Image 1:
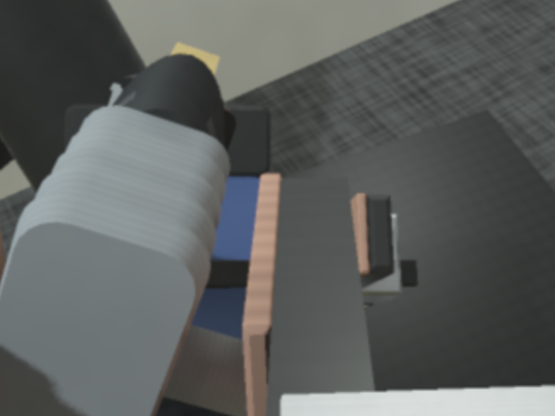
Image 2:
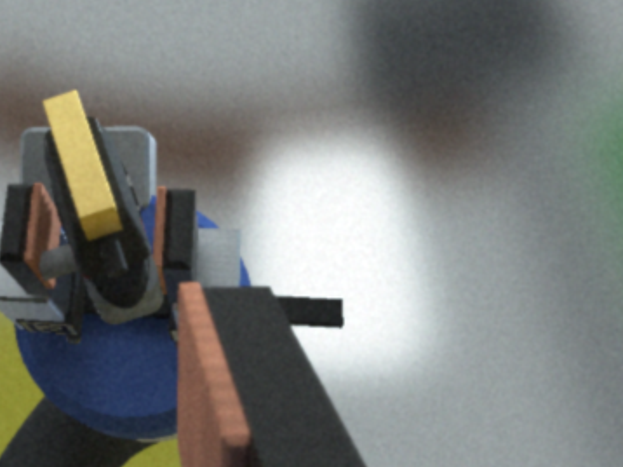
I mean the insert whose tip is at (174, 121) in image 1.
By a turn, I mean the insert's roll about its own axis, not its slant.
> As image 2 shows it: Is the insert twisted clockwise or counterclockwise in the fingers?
Counterclockwise

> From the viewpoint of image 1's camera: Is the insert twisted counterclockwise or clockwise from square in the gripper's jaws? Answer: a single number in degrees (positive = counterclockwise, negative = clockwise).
-22

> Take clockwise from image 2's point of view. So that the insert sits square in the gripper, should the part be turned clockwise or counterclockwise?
Clockwise

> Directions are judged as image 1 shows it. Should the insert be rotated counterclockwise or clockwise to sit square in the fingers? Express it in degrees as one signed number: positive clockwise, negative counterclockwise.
-22
